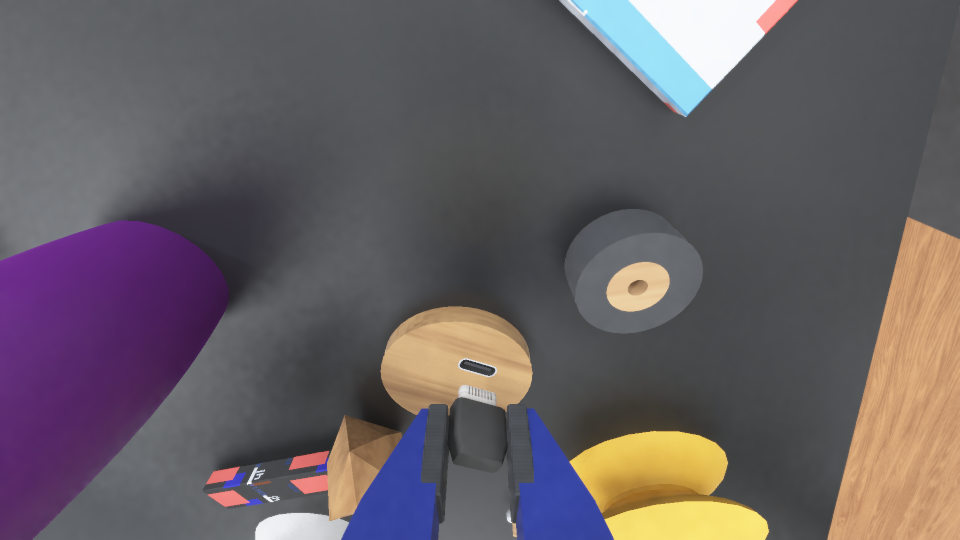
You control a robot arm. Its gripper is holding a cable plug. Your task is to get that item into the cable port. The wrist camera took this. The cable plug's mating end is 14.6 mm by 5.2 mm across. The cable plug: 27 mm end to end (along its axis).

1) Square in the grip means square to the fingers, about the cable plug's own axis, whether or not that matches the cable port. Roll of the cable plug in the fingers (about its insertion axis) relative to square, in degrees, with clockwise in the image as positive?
23°

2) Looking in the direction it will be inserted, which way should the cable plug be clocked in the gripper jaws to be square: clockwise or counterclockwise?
Counterclockwise

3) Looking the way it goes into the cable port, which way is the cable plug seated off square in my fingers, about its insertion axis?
Clockwise
